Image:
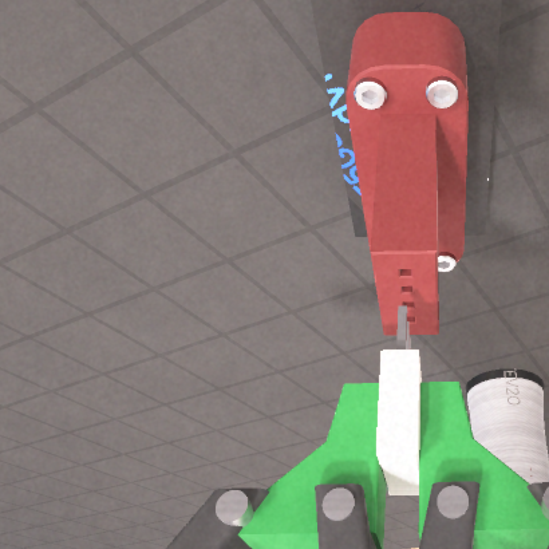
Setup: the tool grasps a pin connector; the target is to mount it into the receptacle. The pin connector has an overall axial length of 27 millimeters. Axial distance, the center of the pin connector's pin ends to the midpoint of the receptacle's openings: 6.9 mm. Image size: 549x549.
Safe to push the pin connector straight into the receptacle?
No. Move the pin connector 0.8 mm nearer to the camera. Then push it straight in.
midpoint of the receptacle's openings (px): (407,298)
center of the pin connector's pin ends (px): (405,330)
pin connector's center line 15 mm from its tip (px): (403,405)
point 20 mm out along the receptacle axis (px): (405,392)
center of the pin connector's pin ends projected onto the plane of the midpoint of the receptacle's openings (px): (406,300)
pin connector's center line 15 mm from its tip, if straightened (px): (403,404)
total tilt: 2°
